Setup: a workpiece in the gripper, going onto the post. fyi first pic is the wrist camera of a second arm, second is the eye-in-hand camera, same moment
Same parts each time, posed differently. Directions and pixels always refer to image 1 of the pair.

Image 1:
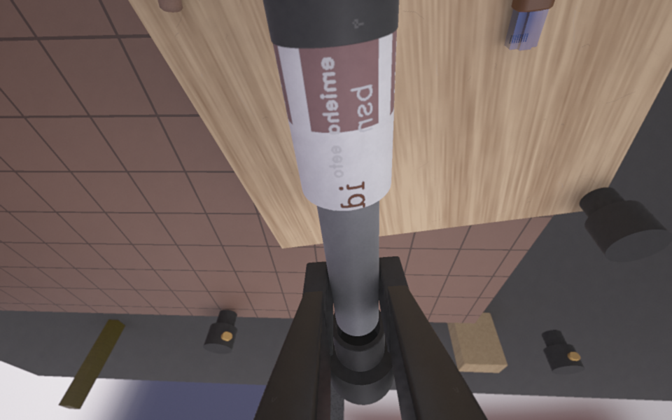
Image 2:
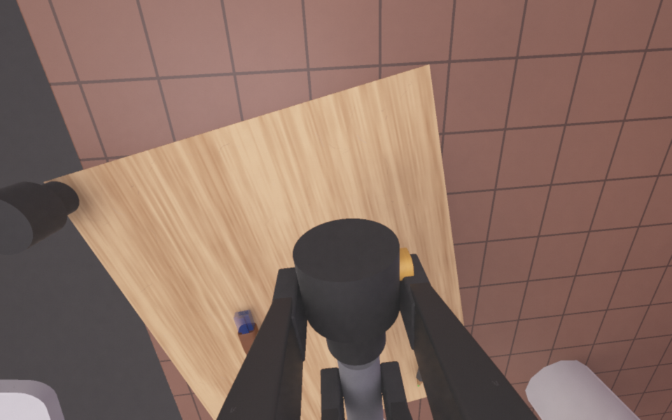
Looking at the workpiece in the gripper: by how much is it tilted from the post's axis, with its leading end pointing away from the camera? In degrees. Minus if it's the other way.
0
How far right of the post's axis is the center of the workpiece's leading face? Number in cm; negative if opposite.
0.00
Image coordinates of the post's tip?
(357, 315)
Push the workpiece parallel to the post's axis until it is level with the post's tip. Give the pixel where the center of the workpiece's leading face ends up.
(357, 315)

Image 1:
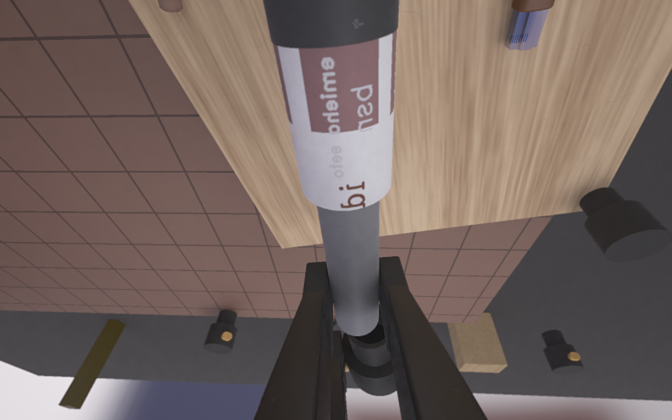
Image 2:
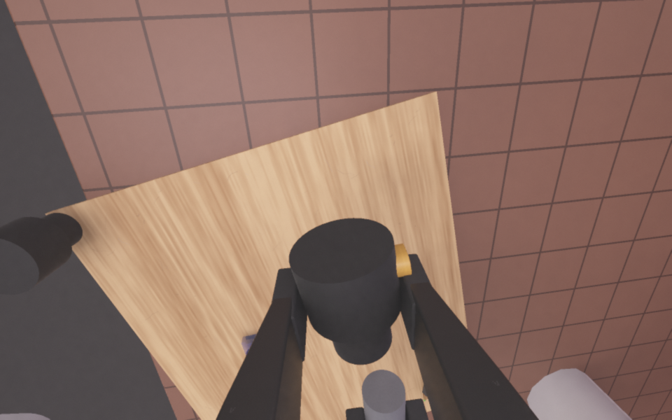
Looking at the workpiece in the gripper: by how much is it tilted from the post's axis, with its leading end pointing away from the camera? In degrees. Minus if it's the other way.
-1
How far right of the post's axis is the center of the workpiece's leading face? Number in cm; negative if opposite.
0.51
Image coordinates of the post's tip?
(357, 315)
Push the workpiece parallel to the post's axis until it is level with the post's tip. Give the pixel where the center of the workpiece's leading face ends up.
(369, 297)

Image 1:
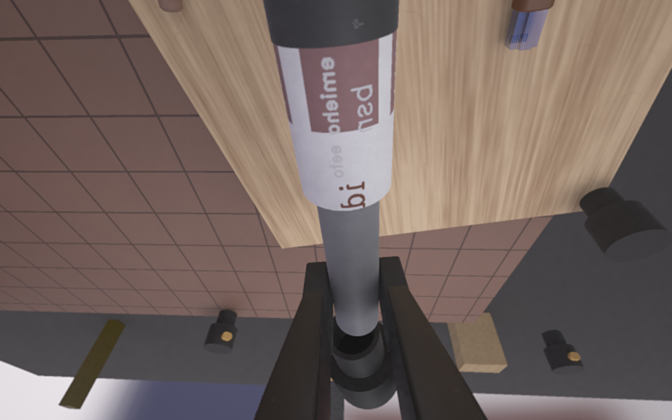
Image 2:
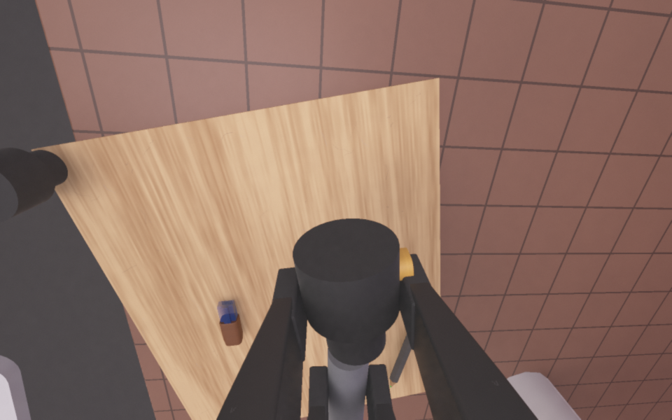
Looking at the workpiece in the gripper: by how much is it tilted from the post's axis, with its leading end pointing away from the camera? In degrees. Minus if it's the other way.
-1
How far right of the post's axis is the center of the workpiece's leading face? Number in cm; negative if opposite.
-0.24
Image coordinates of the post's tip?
(357, 315)
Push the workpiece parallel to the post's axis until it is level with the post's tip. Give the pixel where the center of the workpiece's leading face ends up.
(351, 319)
